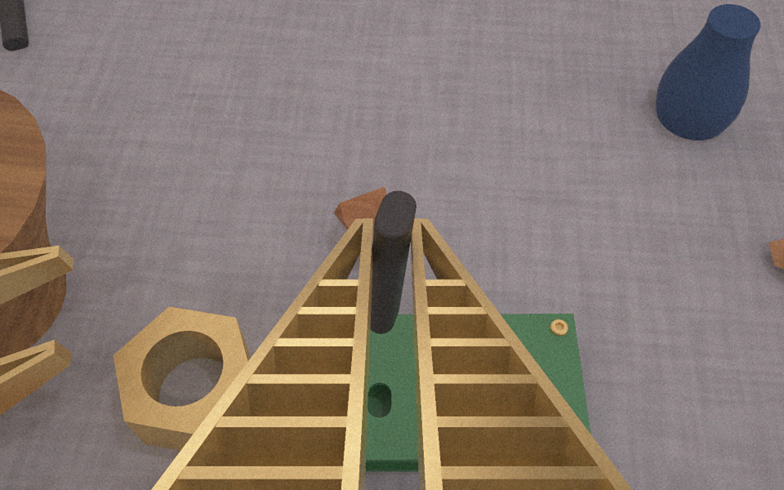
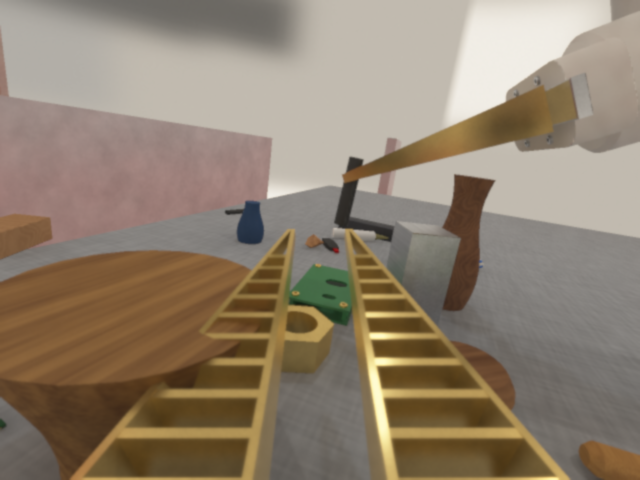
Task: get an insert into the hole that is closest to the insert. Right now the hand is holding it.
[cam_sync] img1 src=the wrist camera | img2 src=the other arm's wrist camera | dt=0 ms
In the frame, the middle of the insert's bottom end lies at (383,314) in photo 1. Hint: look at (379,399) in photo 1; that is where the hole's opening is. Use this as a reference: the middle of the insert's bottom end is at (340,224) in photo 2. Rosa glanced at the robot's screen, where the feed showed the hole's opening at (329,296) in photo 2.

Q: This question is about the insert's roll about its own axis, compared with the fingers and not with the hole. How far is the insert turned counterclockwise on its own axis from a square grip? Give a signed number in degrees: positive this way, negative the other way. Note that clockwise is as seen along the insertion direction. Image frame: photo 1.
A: -18
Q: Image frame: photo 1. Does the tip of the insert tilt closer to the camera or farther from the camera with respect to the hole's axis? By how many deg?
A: Farther, 4°
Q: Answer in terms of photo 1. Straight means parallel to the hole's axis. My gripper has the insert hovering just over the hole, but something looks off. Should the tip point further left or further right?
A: Further right.
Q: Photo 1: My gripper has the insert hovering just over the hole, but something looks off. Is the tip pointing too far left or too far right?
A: Too far left.
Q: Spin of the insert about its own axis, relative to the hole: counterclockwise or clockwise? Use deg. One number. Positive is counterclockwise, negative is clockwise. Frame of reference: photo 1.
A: -18
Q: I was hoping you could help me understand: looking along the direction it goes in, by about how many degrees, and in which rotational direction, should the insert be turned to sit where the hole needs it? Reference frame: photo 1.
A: 18° counterclockwise
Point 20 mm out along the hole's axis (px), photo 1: (377,373)
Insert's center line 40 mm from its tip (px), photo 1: (393,234)
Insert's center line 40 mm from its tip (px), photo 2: (353,169)
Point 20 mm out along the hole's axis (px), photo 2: (332,272)
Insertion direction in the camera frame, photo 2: [-0.13, 0.95, 0.27]
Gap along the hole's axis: 56.3 mm
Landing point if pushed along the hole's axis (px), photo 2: (329,295)
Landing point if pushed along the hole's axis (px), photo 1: (387,399)
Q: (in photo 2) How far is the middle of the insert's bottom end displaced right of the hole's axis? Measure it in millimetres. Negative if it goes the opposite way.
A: +0.4
